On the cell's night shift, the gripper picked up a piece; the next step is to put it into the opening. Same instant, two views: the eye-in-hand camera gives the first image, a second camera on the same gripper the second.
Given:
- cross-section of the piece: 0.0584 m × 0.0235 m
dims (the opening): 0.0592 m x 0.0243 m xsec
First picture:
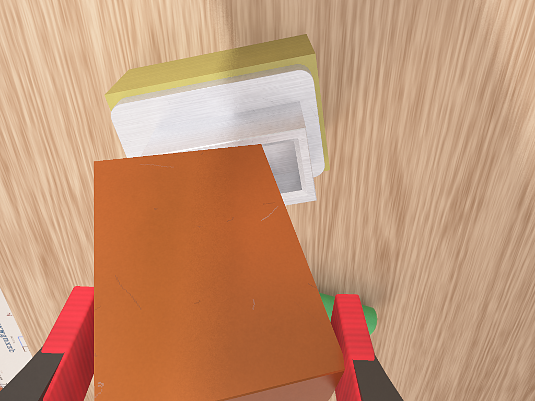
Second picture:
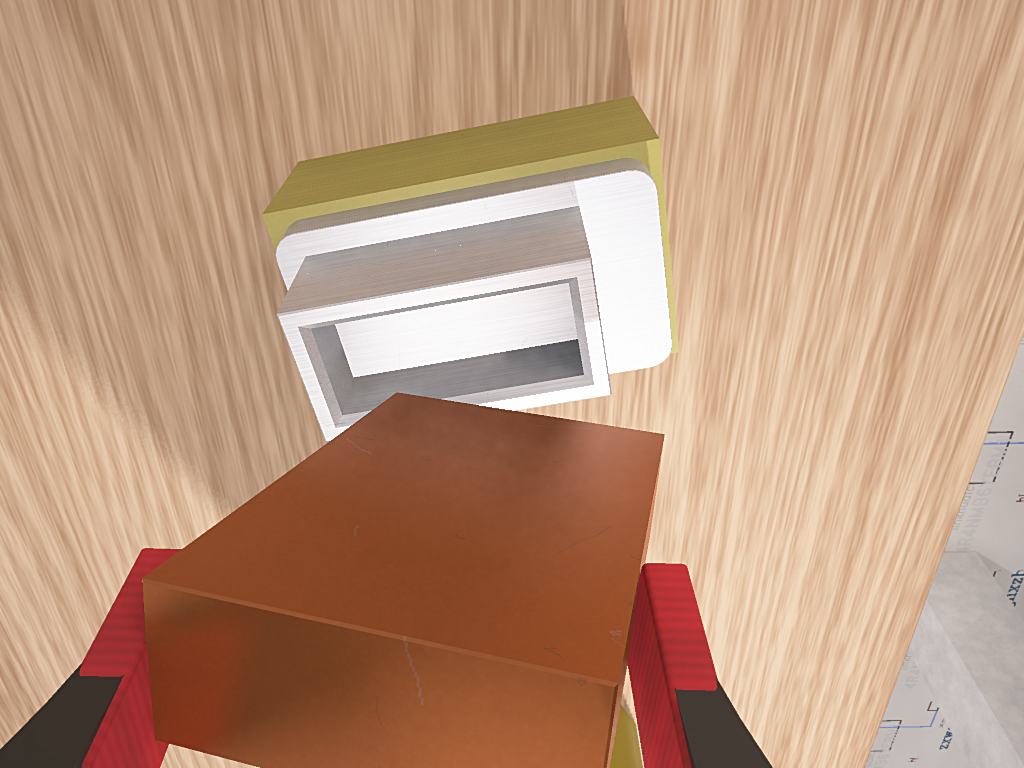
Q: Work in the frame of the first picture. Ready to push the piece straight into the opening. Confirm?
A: Not yet. Swing the piece's tail end 18° left and 13° toward the camera, pivoting on its leading end. Twist it 14° counterclockwise, as seen from its tail end. Move the piece 19 mm right and 10 mm away from the camera. Then guide it straight in.
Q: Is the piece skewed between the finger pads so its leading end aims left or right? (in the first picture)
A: Left
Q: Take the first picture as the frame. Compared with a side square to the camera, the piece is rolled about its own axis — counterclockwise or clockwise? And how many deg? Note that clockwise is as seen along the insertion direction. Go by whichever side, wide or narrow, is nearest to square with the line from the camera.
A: 5° clockwise
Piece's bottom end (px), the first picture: (183, 175)
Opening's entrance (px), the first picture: (231, 180)
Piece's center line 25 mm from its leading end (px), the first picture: (193, 226)
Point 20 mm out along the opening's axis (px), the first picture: (228, 205)
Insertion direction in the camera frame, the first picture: [-0.01, -0.53, 0.85]
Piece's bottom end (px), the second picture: (521, 463)
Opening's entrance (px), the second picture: (449, 356)
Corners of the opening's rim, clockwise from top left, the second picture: (309, 332), (569, 286), (584, 379), (341, 420)
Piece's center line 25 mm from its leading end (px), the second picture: (492, 509)
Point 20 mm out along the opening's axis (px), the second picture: (444, 404)
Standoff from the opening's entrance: 22 mm
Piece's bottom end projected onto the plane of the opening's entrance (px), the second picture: (519, 408)
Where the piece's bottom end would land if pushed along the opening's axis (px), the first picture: (191, 150)
